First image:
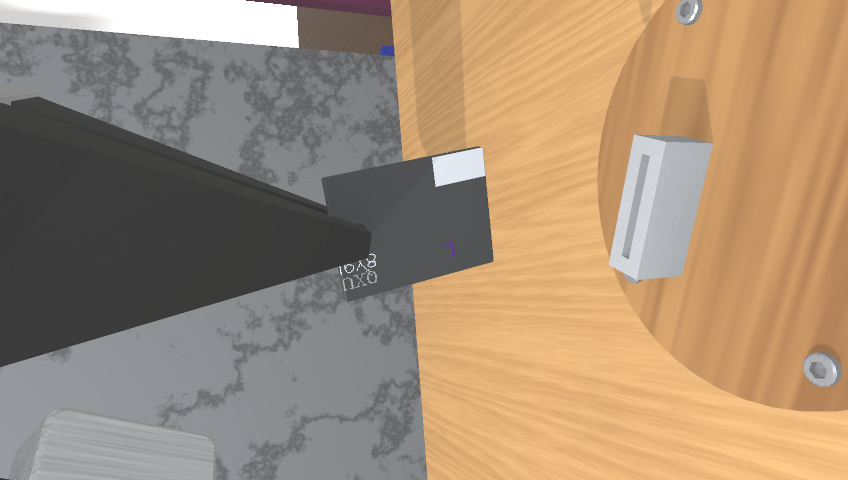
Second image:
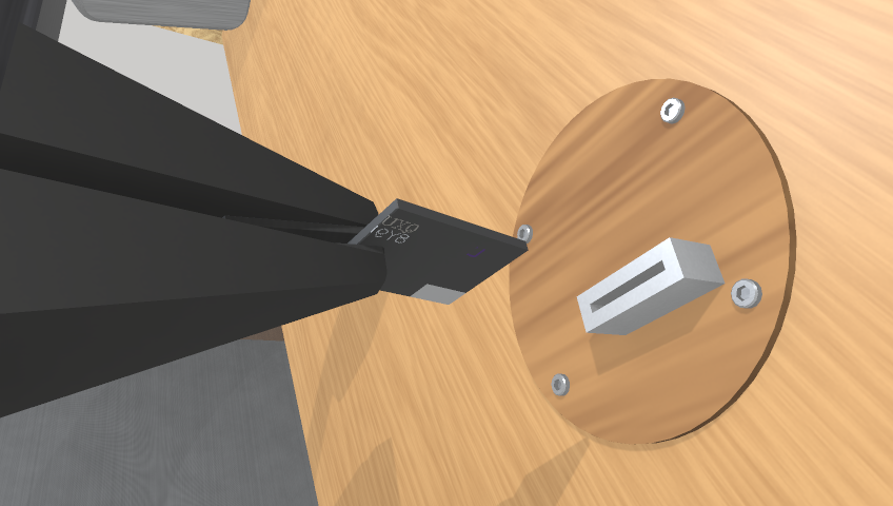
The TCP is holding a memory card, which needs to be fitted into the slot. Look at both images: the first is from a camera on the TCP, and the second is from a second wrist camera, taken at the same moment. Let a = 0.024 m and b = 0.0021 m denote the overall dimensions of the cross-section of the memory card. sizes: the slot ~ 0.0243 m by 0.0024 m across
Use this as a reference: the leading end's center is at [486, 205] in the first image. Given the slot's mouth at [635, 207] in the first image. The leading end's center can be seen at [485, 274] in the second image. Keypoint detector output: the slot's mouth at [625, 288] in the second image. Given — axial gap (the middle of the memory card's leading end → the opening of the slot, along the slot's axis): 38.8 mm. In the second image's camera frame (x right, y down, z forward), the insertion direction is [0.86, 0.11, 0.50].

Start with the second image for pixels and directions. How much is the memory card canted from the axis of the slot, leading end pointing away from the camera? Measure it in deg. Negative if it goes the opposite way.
+10
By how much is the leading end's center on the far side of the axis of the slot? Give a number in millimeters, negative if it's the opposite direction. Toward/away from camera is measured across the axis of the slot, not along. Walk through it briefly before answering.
The second image: leading end at [485, 274], slot at [625, 288]
The first image: leading end at [486, 205], slot at [635, 207]
Let g be the gap along the axis, d the offset away from the second image's camera, and s the offset downward in the second image
s ≈ 0.7 mm
In the second image it looks 27.6 mm out along the axis: 0.69 g + 0.72 d = 27.6
In the first image it looks 28.4 mm out along the axis: 0.74 g - 0.49 d + 0.47 s = 28.4
Solving: g = 38.7 mm, d = 1.2 mm
Answer: +1.2
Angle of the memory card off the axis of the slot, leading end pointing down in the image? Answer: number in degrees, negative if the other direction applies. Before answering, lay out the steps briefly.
Leading end at [485, 274]
30 mm back along its center line: [365, 242]
If it were straight, that would be at [349, 258]
The difference has a component of 17.5 px up in the image
At about 5.61 px/mm, that's 17.5 / 5.61 = 3.1 mm
Its tail end leans asin(3.1 / 30) = 6° that way, so its leading end points down in the image
Answer: +6
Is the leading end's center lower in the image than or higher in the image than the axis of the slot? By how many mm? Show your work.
Leading end at [485, 274], slot at [625, 288]
Gap along the axis ≈ 38.8 mm
Pushed straight in, it lands at [621, 290]
Its miss has a component of 3.0 px down in the image
Scale that way ≈ 4.23 px/mm
Offset = 3.0 / 4.23 = 0.7 mm
Answer: lower, 0.7 mm
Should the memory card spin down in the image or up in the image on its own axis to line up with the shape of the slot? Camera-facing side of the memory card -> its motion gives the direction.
down
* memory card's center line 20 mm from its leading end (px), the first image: [394, 227]
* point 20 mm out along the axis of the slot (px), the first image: [562, 209]
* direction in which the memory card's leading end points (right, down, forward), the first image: [0.92, -0.23, 0.32]
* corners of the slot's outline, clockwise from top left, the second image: [589, 304], [662, 260], [665, 269], [592, 313]
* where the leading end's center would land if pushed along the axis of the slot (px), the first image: [636, 202]
